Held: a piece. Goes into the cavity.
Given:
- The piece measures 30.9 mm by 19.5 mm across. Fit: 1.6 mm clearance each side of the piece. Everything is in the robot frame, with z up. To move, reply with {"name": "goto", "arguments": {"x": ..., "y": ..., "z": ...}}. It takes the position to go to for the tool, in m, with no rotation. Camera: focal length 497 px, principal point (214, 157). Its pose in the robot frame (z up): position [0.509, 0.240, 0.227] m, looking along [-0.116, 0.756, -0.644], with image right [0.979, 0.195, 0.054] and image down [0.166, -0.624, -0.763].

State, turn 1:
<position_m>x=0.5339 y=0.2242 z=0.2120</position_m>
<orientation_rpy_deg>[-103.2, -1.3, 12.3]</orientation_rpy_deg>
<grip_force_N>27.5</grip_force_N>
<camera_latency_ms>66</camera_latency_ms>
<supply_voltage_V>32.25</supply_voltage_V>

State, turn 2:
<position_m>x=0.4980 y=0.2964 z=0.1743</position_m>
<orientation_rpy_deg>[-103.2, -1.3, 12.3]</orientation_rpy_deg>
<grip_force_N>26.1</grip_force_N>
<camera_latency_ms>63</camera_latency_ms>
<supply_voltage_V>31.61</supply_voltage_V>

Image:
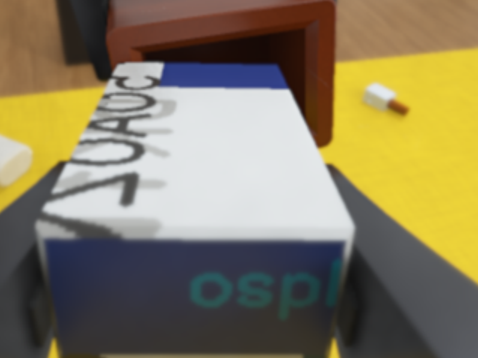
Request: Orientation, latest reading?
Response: [-103.2, -1.3, 12.3]

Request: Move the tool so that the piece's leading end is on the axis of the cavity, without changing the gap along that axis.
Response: {"name": "goto", "arguments": {"x": 0.5047, "y": 0.2991, "z": 0.1760}}

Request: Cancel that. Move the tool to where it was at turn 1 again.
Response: {"name": "goto", "arguments": {"x": 0.5339, "y": 0.2242, "z": 0.2120}}
